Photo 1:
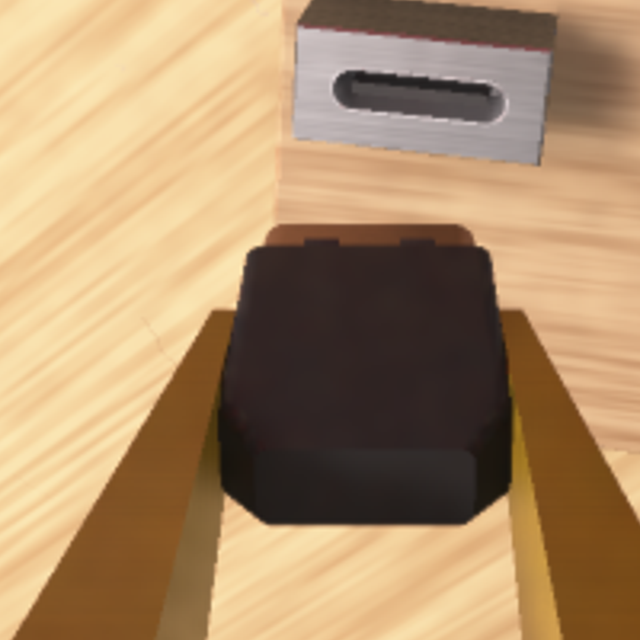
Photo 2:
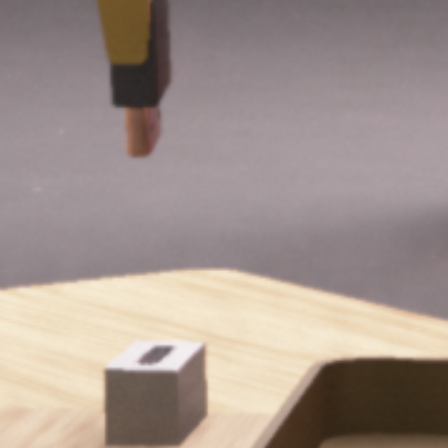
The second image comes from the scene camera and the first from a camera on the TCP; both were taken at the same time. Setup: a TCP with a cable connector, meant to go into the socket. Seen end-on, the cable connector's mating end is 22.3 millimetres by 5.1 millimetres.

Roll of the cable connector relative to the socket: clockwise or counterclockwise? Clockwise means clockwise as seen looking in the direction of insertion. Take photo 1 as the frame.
Counterclockwise
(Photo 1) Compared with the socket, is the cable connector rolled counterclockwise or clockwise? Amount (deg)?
Counterclockwise, 4 deg
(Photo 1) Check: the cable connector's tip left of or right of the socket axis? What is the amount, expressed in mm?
Right, 0.4 mm
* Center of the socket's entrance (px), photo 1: (418, 96)
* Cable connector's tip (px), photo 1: (369, 244)
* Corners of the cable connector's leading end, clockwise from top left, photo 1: (265, 222), (473, 222), (472, 266), (266, 266)
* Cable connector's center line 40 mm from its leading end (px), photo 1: (365, 437)
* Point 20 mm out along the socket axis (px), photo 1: (399, 150)
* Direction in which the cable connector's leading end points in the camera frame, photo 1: [0.00, -0.41, 0.91]
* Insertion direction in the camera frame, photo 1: [0.13, -0.40, 0.90]
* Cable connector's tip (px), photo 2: (144, 144)
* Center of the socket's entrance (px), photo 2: (155, 355)
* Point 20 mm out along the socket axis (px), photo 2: (153, 263)
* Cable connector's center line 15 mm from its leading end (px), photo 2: (141, 74)
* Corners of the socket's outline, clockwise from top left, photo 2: (133, 364), (153, 345), (177, 346), (157, 364)
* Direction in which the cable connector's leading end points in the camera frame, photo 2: [-0.01, 0.92, 0.40]
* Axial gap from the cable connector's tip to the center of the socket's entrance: 45.4 mm
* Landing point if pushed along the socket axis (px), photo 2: (150, 354)
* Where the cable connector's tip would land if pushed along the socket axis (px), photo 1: (418, 105)
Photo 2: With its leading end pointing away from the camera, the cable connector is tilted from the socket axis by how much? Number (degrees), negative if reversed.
8
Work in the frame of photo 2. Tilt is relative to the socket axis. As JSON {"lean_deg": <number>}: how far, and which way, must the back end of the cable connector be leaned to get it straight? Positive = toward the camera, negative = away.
{"lean_deg": -8}
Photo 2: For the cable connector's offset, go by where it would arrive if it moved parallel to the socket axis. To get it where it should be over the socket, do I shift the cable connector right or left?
right
